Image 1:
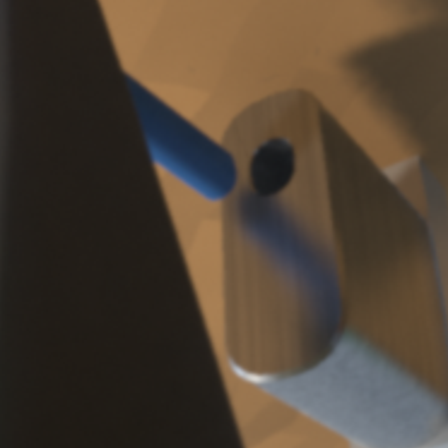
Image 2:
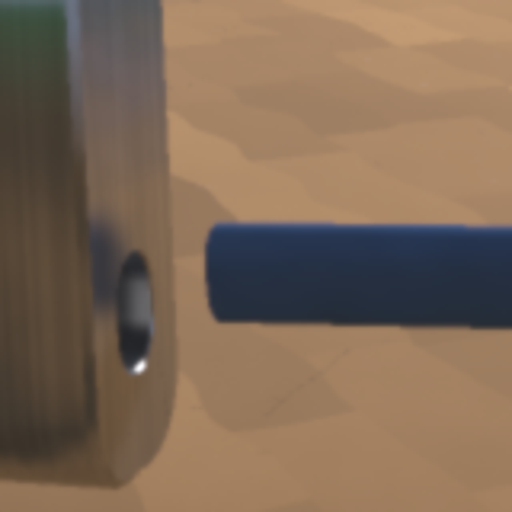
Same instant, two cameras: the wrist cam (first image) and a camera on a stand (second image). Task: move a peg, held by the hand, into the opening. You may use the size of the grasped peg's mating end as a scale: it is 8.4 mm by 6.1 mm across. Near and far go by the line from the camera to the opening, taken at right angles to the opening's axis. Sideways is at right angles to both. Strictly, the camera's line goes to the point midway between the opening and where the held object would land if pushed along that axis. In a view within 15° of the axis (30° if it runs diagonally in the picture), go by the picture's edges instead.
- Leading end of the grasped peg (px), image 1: (220, 176)
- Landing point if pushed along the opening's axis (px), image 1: (236, 190)

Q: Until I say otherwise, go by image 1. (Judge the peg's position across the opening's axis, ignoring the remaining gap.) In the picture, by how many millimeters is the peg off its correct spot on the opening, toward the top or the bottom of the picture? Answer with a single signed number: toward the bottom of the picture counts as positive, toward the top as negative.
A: +6.1 mm

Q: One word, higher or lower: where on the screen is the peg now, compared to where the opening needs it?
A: lower
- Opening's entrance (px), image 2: (135, 311)
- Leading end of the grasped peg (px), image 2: (215, 272)
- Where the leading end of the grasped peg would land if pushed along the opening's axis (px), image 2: (162, 269)
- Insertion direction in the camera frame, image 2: [-0.95, 0.00, 0.30]
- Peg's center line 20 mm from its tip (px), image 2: (456, 276)
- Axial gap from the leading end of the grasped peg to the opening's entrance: 4.6 mm
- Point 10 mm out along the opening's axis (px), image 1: (237, 133)

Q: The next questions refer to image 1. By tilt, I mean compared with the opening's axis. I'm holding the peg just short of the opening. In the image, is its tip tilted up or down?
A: Up

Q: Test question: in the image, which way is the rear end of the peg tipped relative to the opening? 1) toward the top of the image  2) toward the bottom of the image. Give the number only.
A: 2

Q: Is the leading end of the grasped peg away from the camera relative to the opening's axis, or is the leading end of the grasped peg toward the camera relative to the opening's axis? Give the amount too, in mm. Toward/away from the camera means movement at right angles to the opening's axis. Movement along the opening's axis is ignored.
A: Away, 2.1 mm

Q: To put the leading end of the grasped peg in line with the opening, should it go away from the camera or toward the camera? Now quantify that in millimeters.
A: Toward, 2.1 mm

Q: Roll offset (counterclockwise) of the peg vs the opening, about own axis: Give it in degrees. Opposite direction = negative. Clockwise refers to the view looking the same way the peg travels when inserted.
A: +9

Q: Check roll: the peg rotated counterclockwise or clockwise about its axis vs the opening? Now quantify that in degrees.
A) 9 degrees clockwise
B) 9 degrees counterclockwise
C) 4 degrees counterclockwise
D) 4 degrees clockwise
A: B
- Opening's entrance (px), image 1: (271, 166)
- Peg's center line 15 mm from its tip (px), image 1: (156, 129)
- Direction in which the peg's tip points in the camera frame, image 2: [-0.97, 0.02, 0.25]
